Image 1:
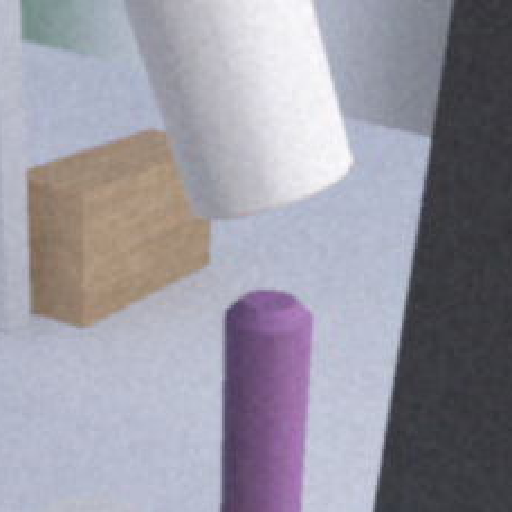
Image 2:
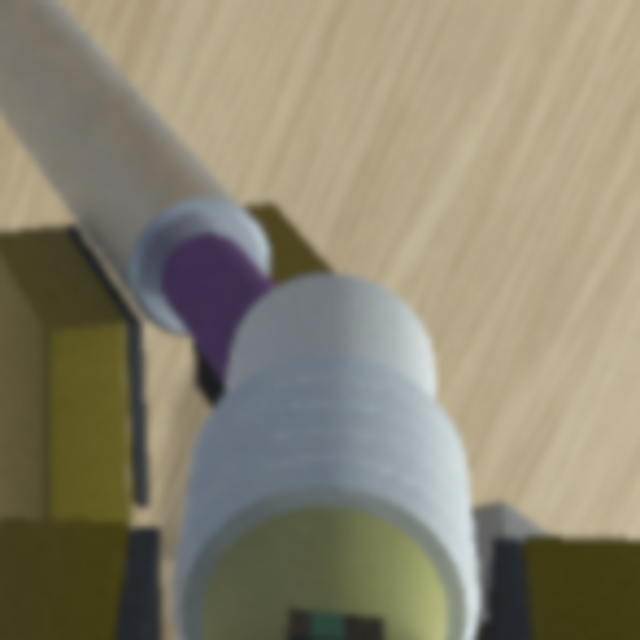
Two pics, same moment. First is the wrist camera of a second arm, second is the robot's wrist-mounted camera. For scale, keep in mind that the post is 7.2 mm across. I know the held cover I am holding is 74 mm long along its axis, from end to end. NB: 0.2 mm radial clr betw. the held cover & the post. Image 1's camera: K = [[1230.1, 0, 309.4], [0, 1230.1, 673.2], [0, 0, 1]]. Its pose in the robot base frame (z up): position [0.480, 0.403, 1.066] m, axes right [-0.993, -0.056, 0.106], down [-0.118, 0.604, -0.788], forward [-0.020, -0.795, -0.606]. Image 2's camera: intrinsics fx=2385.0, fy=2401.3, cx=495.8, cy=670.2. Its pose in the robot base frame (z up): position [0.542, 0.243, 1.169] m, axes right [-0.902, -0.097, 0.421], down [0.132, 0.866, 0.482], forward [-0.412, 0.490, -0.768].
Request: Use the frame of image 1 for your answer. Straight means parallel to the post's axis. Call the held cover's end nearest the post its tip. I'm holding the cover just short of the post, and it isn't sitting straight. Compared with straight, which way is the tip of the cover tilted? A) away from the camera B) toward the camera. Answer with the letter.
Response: B

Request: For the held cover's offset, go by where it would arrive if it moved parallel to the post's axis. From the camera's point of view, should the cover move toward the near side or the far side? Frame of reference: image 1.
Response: Toward the near side.

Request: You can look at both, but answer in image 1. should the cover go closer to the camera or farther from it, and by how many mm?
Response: closer to the camera, 5.0 mm

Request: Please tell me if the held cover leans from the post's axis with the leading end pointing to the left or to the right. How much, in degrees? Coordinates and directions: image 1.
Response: right, 20°

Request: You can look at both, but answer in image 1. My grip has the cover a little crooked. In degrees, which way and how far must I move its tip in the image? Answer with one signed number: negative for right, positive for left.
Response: 20°
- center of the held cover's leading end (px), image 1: [272, 188]
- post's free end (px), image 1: [269, 299]
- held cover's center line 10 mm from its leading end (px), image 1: [232, 54]
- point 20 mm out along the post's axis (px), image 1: [281, 18]
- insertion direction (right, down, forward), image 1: [-0.06, 0.80, 0.60]
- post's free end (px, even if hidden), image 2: [300, 396]
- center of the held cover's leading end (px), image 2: [332, 369]
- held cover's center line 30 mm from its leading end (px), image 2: [326, 581]
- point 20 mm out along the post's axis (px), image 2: [403, 526]
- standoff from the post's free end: 7.1 mm
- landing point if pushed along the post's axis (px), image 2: [297, 328]
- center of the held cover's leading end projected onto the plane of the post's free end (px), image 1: [268, 277]

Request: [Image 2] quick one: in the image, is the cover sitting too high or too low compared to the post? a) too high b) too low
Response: a

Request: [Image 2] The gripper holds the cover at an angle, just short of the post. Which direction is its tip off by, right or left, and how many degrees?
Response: Right, 19 degrees
